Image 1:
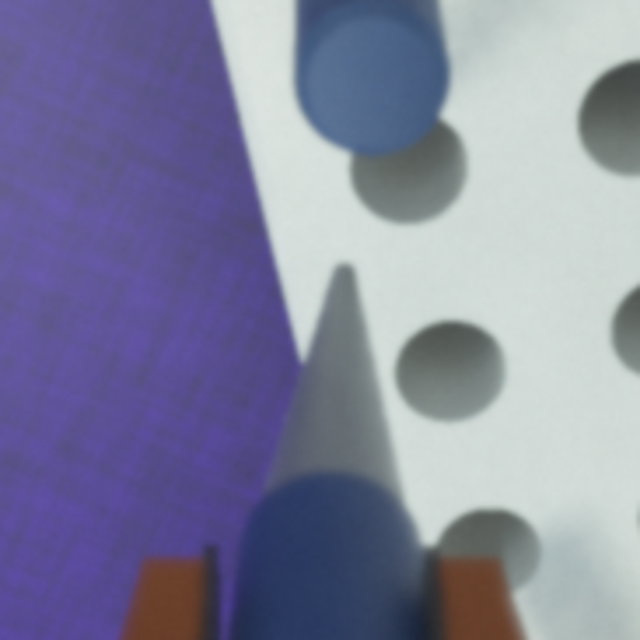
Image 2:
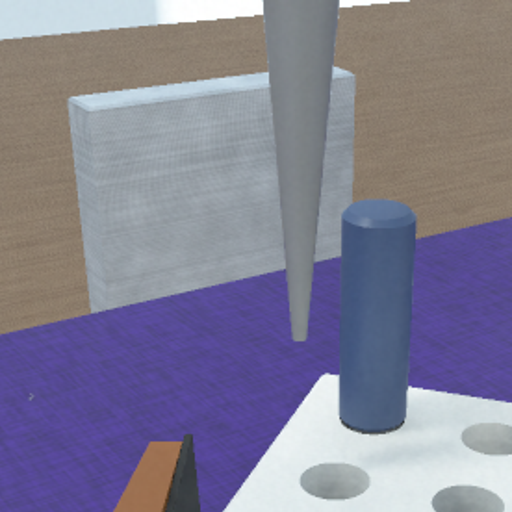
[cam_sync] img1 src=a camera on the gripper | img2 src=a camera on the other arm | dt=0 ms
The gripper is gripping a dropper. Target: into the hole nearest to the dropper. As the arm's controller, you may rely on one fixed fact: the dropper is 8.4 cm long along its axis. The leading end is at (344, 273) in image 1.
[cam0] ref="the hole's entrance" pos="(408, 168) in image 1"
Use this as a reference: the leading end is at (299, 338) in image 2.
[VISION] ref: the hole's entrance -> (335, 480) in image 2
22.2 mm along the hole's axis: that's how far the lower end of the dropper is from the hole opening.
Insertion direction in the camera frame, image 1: [0.01, -0.57, 0.82]
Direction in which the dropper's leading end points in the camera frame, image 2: [-0.03, 0.88, 0.48]
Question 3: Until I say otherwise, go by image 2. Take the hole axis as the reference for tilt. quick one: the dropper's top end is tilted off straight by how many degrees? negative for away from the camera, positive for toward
-4°
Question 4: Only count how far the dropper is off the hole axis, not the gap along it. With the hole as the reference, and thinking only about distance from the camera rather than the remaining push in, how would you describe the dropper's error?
Further from the camera than the target
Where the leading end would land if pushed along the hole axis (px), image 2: (300, 470)
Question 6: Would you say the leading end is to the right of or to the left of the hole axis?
Left
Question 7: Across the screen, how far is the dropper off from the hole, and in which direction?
5 mm to the left
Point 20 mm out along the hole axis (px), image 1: (418, 259)
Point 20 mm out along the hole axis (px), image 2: (336, 361)
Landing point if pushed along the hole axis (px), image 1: (340, 170)
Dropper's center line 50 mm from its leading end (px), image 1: (330, 563)
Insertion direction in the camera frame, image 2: [-0.03, 0.84, 0.54]
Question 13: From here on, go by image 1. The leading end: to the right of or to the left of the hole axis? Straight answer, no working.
Left
